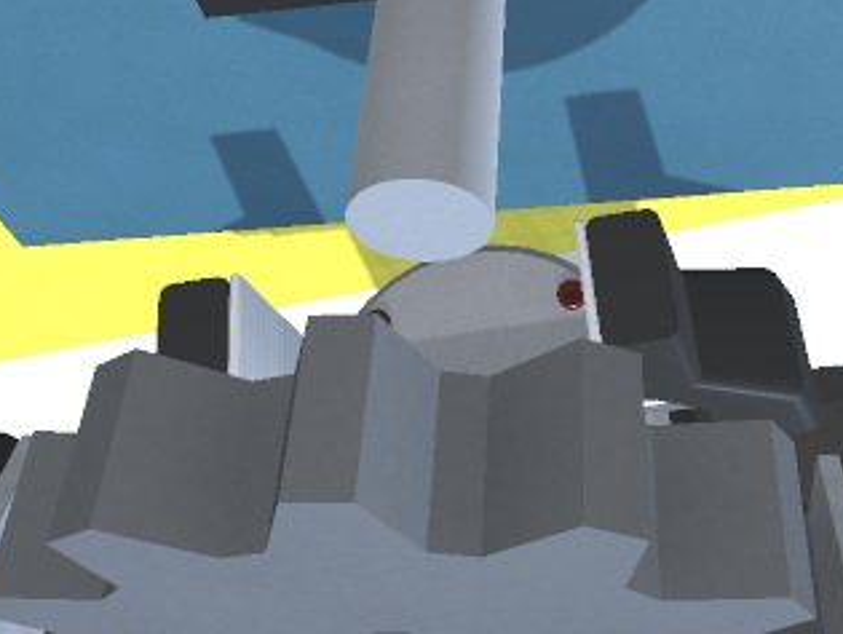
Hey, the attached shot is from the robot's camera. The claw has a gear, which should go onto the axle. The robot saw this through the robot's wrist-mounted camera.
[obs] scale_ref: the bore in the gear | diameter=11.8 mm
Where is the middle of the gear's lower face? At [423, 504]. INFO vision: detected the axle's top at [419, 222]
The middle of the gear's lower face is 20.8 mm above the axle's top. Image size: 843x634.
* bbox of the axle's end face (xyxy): [346, 178, 494, 261]
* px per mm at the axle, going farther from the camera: 7.3
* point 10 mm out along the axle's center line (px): [408, 343]

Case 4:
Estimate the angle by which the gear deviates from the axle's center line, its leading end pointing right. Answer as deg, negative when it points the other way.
0
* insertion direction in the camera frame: [0.04, -0.74, 0.68]
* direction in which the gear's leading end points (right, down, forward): [0.04, -0.74, 0.68]

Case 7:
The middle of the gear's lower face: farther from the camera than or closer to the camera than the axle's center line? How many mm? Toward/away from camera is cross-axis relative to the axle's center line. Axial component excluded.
0.8 mm farther
